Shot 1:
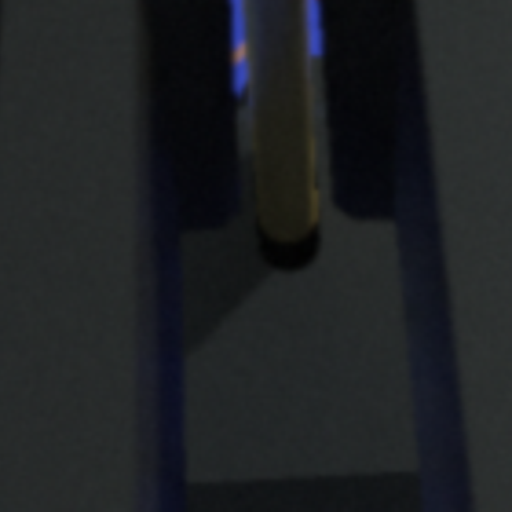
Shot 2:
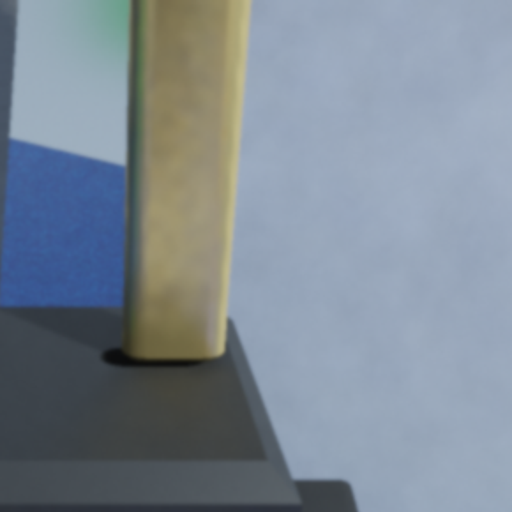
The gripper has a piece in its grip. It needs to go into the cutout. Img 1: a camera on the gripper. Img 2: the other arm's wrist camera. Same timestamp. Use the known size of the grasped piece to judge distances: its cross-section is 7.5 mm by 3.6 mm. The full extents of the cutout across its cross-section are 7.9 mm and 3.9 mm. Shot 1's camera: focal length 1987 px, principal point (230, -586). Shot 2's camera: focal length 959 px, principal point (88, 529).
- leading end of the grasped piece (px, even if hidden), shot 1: (285, 185)
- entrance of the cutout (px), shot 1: (287, 208)
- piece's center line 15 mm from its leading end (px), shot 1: (279, 71)
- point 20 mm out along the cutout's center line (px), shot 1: (278, 54)
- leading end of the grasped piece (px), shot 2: (172, 354)
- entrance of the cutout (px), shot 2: (153, 356)
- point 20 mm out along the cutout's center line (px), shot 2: (164, 55)
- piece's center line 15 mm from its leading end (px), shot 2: (183, 137)
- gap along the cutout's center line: 0.2 mm
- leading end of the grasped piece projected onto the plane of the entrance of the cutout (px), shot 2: (172, 356)
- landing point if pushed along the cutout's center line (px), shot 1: (285, 186)
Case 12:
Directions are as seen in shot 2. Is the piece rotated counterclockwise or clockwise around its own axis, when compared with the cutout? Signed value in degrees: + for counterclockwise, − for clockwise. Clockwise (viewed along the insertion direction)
0
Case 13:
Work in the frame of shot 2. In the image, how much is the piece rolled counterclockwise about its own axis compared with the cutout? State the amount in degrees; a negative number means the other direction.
0
